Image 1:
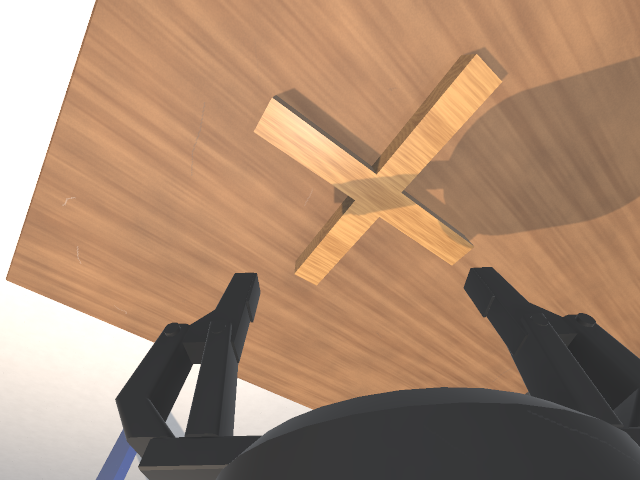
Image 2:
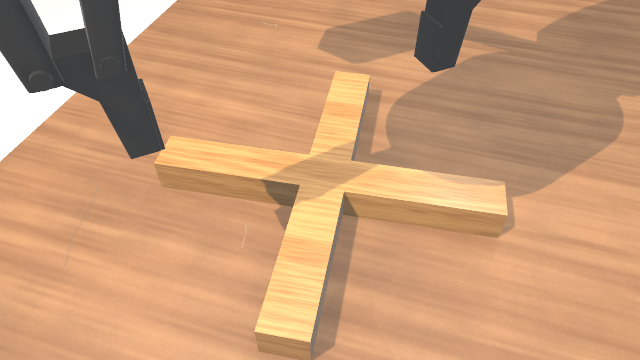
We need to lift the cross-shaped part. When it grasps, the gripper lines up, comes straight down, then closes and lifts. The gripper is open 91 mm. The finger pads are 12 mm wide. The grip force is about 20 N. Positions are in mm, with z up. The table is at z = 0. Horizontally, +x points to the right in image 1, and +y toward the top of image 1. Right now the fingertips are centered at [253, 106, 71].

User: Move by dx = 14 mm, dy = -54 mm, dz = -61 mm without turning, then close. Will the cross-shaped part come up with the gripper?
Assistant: No

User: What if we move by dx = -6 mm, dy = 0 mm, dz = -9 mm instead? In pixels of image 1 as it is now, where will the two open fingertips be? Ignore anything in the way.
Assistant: [249, 269] and [444, 264]

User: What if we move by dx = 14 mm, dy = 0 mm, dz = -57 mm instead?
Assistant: [297, 221] and [445, 217]
